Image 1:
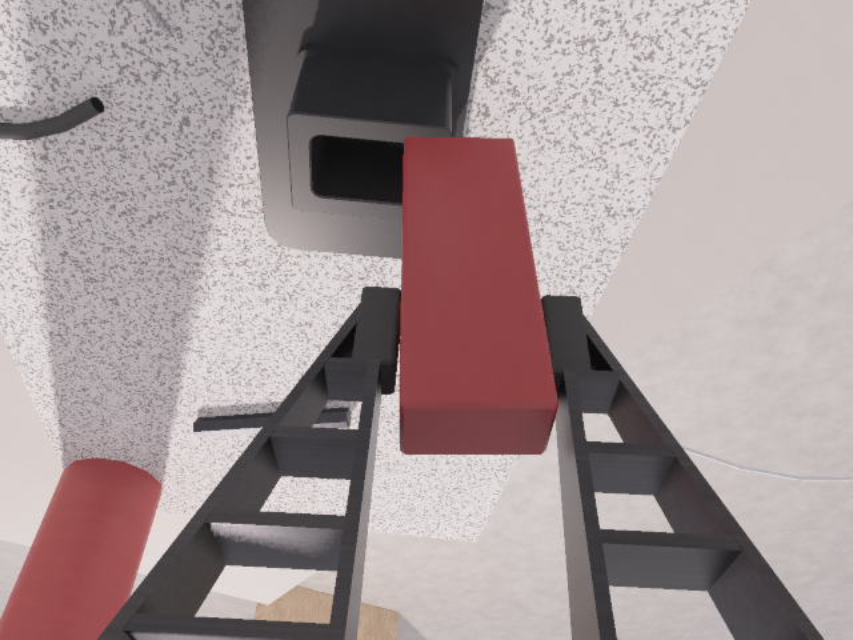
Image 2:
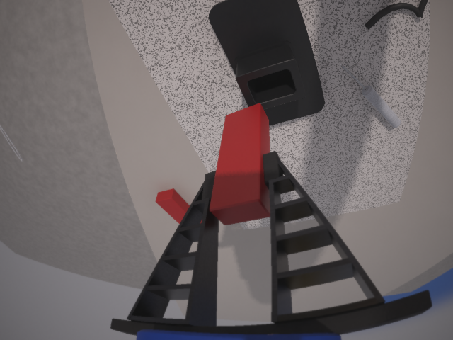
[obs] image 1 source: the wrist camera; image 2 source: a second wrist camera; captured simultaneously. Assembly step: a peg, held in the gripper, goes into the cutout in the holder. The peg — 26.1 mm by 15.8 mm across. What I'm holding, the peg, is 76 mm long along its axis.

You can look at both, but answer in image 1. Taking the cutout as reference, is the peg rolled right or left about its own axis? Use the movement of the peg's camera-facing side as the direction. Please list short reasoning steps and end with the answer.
Across its tip, its midline runs from [406, 163] to [507, 164]
Matched to the cutout, that would run from [407, 159] to [507, 167]
So it's rolled about 4° left
Answer: left
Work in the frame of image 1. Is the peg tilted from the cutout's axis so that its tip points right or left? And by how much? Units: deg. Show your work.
Tip at [457, 163]
50 mm back along its center line: [468, 316]
If it were straight, that would be at [458, 315]
The difference has a component of 10.0 px right
At about 5.12 px/mm, that's 10.0 / 5.12 = 2.0 mm
Its tail end leans asin(2.0 / 50) = 2° that way, so its tip points left
Answer: 2° left
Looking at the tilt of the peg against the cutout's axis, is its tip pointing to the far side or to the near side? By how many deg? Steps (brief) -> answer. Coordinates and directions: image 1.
Tip at [457, 163]
50 mm back along its center line: [468, 316]
If it were straight, that would be at [458, 315]
The difference has a component of 0.6 px to the far side
At about 3.49 px/mm, that's 0.6 / 3.49 = 0.2 mm
Its tail end leans asin(0.2 / 50) = 0° that way
Answer: 0°
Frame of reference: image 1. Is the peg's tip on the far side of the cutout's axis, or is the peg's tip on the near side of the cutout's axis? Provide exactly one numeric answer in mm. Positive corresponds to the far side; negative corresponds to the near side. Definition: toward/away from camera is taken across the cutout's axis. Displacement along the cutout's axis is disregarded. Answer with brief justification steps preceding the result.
Image 1: tip at [457, 163], cutout at [367, 172]
Image 2: tip at [247, 117], cutout at [272, 87]
Let g be the gap along the axis, d the offset away from image 1's camera, and s the offset to the right in image 1
s ≈ 22.5 mm
In image 1 it looks -5.5 mm out along the axis: 0.59 g + 0.8 d - 0.08 s = -5.5
In image 2 it looks 17.6 mm out along the axis: 0.48 g - 0.86 d + 0.16 s = 17.6
Solving: g = 9.0 mm, d = -11.3 mm
Answer: -11.3
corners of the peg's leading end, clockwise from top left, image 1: [406, 137], [511, 138], [504, 187], [407, 186]
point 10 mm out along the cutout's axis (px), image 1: [364, 195]
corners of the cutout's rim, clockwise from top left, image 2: [246, 82], [289, 68], [296, 92], [256, 104]
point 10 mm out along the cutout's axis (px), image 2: [273, 94]
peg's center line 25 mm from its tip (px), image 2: [245, 141]
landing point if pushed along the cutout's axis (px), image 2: [247, 110]
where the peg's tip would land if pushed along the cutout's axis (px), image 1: [457, 142]
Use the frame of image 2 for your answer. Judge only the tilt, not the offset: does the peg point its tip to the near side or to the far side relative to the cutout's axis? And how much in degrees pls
0°
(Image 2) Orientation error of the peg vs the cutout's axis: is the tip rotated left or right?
right
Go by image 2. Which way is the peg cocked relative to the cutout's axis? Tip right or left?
right
